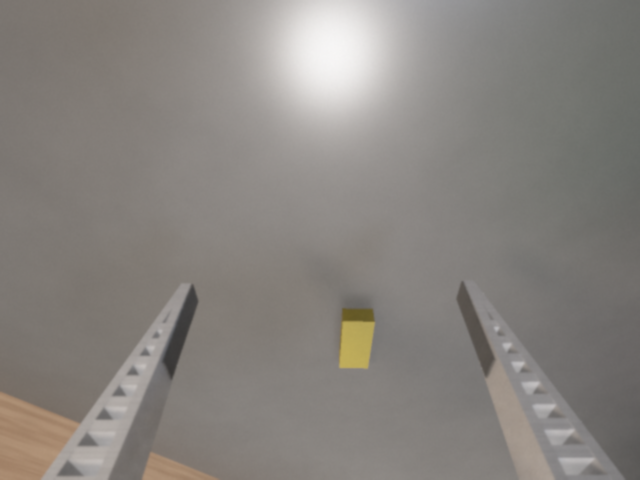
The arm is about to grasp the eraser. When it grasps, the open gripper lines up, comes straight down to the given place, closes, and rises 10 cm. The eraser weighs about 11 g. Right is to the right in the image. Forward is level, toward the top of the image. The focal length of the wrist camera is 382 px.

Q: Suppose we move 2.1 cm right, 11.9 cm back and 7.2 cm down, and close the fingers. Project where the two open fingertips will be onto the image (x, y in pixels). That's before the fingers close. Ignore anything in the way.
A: (283, 335) and (422, 334)

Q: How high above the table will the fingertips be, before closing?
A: 0.4 cm

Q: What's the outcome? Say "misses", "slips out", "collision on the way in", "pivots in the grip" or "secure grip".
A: secure grip
